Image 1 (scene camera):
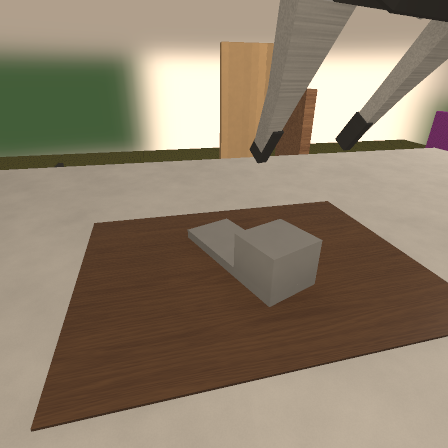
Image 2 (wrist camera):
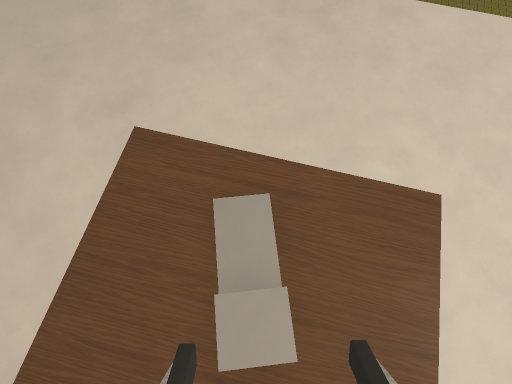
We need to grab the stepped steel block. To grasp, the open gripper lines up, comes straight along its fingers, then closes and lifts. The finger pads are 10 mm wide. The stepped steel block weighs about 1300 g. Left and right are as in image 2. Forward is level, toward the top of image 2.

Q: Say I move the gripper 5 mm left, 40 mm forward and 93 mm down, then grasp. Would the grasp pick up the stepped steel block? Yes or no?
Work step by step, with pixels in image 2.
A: Open fingertips: (212, 285) and (302, 283)
Their height above the table: 26 mm
Way in: clear.
The fingers overlap it by 26 mm from their tips.
Width at the pads: 54 mm
Once gripped, the pads press on it head-on.
Weight: about 1300 g
Center of mass: (251, 300)
The pads can hold that.
Answer: Yes
